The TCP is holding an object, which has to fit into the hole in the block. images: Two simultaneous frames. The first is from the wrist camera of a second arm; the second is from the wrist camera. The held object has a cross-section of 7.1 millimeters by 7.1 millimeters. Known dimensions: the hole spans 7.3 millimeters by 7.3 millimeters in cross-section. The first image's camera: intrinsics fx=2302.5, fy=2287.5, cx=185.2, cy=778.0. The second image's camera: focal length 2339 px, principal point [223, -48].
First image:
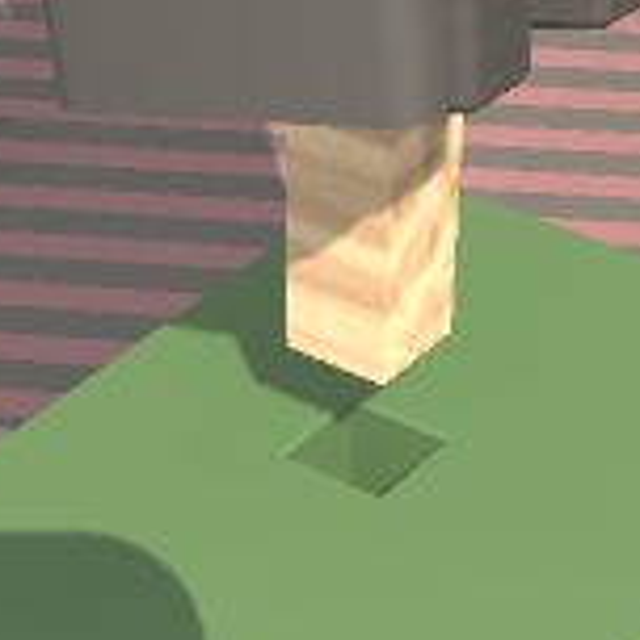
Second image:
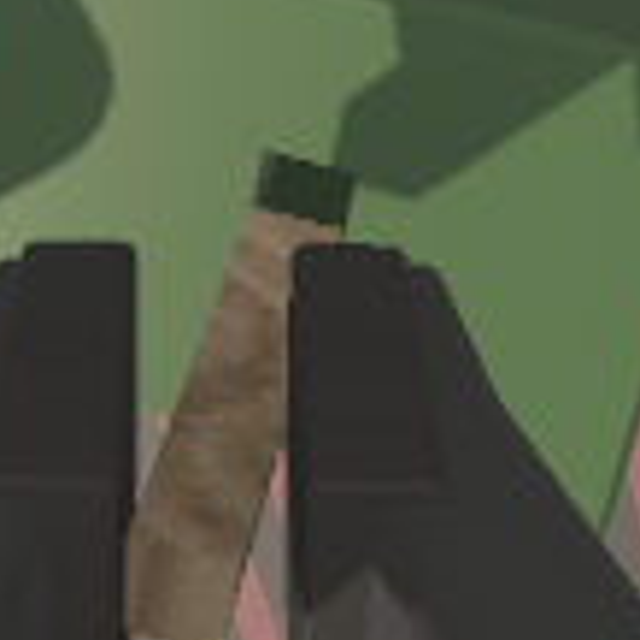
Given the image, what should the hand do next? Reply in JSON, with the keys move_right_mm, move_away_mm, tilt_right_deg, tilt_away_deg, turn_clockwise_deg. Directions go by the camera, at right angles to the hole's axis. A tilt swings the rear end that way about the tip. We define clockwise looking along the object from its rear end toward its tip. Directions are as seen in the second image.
{"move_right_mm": 0.0, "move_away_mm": 0.0, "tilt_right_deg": 0, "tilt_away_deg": 0, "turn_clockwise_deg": 0}
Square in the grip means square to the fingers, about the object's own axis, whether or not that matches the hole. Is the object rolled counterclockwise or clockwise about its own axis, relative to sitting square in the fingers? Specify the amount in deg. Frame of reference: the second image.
9° clockwise
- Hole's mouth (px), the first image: [365, 444]
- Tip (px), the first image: [369, 338]
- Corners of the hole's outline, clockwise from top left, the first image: [284, 452], [352, 397], [447, 437], [379, 493]
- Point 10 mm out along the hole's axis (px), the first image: [369, 309]
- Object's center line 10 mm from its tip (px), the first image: [372, 191]
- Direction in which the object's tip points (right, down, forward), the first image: [0.03, 0.72, 0.70]
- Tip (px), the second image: [286, 256]
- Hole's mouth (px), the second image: [303, 203]
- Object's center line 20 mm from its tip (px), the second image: [235, 410]
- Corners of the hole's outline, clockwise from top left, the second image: [266, 152], [357, 176], [339, 254], [250, 230]
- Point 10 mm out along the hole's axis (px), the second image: [280, 271]
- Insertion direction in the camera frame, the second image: [0.20, -0.41, 0.89]
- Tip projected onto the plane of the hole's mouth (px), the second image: [303, 203]
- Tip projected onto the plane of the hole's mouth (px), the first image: [366, 444]
